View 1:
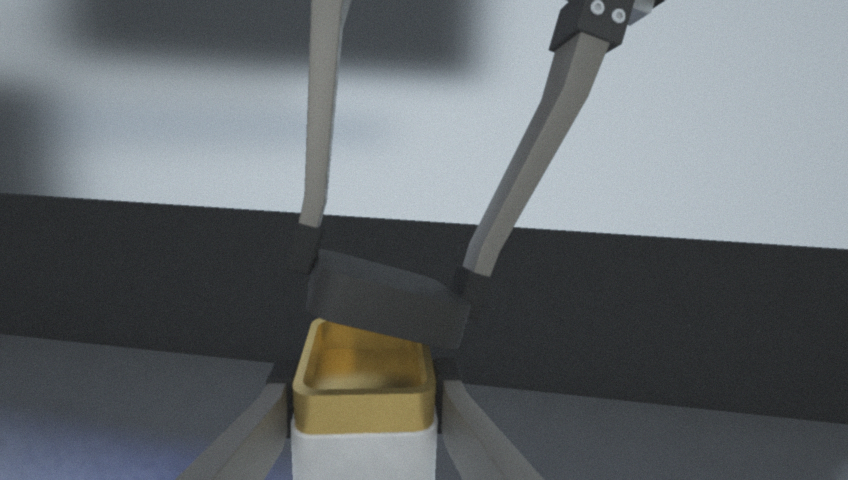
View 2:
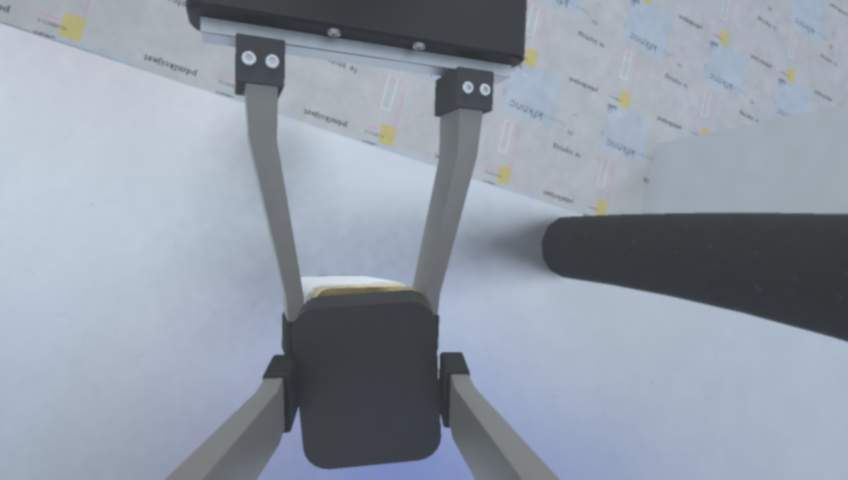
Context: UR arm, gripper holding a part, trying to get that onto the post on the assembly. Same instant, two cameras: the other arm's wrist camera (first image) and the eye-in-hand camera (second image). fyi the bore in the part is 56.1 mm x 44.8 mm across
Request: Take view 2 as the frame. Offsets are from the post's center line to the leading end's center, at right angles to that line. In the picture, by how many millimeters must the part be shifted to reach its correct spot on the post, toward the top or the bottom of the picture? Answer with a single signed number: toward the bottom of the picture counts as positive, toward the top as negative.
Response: -2.2 mm
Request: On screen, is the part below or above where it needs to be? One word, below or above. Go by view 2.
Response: below
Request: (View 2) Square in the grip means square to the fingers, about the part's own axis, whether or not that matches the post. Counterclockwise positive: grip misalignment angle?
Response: +4°
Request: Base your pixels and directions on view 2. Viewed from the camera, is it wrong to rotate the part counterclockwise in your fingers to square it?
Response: Yes
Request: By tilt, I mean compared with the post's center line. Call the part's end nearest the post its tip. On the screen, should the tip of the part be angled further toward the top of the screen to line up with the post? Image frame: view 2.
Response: No
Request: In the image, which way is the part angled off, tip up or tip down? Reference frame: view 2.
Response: Tip up
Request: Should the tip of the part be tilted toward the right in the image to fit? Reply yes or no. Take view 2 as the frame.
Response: no
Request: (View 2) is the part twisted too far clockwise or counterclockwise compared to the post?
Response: counterclockwise
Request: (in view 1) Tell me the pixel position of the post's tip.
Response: x=367, y=349
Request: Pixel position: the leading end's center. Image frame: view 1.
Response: x=376, y=312
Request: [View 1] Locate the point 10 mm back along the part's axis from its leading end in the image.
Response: x=384, y=285
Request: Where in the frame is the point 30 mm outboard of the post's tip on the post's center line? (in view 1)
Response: x=367, y=269
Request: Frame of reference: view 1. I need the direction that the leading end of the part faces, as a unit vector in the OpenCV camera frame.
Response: [-0.28, 0.96, 0.02]
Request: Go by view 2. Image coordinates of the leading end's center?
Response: x=369, y=369
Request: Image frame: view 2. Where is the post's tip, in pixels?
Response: x=369, y=356
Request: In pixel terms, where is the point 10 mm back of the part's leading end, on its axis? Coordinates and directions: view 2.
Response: x=369, y=382
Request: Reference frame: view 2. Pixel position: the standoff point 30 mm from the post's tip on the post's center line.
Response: x=391, y=372
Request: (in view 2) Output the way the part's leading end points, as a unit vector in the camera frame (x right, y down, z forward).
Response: [-0.10, -0.19, 0.98]
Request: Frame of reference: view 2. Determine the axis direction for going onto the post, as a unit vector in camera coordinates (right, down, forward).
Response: [-0.37, 0.03, 0.93]
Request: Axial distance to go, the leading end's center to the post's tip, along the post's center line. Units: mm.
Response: 13.1 mm
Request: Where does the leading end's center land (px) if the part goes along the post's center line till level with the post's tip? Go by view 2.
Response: x=361, y=362
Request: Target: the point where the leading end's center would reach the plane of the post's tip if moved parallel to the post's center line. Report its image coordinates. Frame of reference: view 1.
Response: x=376, y=346
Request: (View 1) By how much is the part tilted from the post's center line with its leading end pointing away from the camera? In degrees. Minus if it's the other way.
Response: -13
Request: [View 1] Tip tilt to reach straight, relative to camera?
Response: 13° away from the camera.
